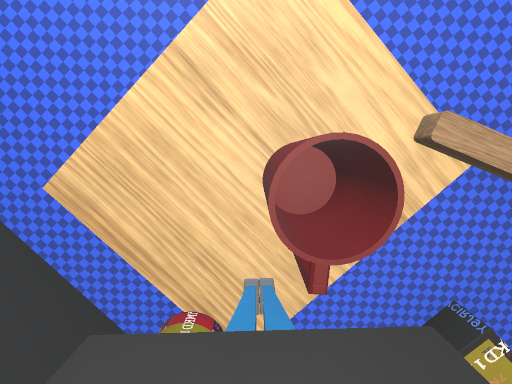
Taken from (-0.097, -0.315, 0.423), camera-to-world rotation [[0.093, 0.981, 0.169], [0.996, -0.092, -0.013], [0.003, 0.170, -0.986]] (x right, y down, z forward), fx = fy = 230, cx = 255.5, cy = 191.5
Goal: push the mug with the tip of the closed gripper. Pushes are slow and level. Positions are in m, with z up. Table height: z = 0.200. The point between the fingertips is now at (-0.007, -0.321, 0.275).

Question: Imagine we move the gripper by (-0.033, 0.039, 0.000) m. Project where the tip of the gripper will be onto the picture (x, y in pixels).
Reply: (311, 233)

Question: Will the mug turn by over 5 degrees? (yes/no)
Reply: yes
